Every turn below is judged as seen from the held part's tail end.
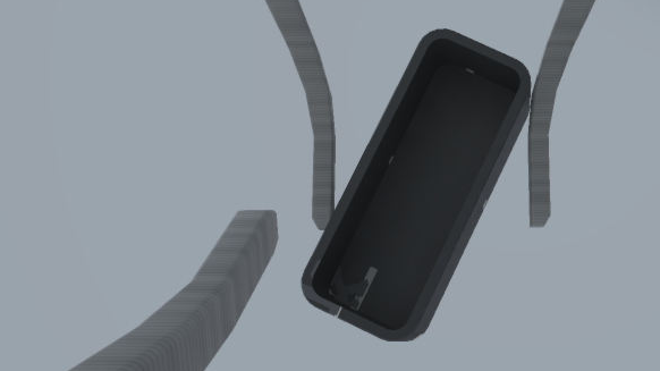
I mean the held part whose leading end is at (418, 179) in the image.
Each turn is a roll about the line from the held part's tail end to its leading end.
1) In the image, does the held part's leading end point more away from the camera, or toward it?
Toward
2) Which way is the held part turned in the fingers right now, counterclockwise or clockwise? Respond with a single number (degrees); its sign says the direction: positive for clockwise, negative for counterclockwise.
-26
